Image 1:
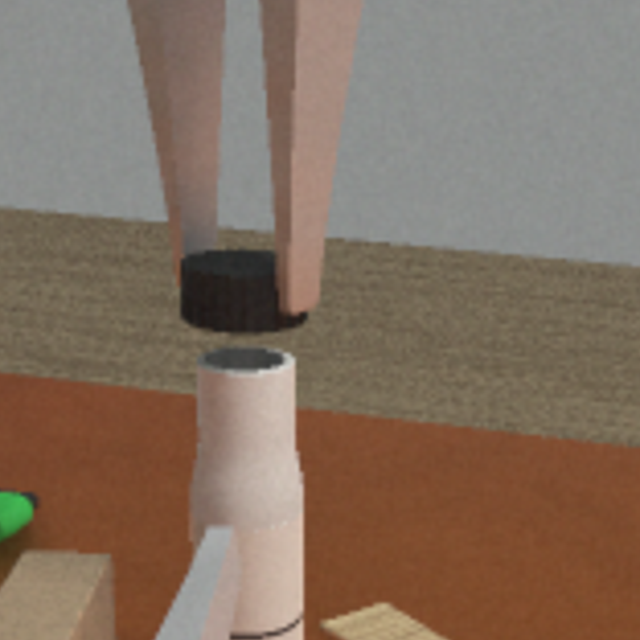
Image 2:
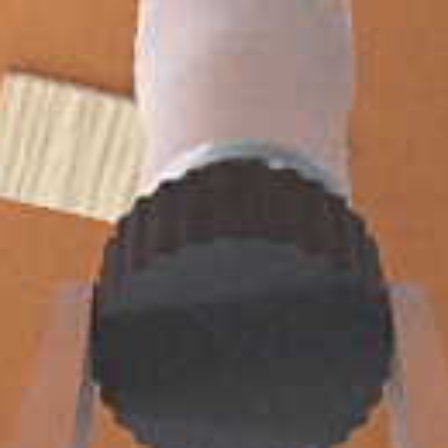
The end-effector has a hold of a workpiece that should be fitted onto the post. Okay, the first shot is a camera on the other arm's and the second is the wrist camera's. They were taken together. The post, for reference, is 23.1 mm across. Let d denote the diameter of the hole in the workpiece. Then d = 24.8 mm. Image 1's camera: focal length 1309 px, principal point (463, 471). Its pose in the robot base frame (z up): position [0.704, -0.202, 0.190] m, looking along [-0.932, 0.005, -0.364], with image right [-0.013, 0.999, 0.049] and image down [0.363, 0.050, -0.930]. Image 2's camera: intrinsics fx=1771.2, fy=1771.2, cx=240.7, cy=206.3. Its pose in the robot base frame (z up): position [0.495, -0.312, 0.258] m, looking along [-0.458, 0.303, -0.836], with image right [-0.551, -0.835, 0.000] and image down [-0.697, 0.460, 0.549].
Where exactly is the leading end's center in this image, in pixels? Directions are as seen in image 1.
(245, 317)

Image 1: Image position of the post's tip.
(245, 358)

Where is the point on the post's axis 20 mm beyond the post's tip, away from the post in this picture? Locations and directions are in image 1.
(244, 276)

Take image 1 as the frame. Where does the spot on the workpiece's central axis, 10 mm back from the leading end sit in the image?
(244, 275)

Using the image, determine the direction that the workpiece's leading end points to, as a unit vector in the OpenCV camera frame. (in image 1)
[-0.05, 0.93, 0.36]

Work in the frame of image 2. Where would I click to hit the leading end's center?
(240, 281)

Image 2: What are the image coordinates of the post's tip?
(245, 230)

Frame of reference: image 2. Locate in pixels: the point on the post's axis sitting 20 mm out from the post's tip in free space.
(246, 345)

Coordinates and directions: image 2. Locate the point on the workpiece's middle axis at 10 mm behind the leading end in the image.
(241, 341)

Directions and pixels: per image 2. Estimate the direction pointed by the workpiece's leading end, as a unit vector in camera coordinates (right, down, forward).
[0.00, -0.55, 0.83]

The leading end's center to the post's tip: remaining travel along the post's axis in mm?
10.3 mm

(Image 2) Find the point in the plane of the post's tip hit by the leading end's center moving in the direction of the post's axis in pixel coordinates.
(240, 226)

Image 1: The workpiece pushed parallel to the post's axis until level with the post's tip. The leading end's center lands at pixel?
(245, 359)

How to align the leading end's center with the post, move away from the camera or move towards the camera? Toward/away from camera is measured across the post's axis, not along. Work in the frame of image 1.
away

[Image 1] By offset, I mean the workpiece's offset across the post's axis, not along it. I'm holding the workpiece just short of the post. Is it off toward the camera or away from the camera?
It's off toward the camera.

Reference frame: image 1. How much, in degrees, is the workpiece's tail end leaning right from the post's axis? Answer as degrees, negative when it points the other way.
0
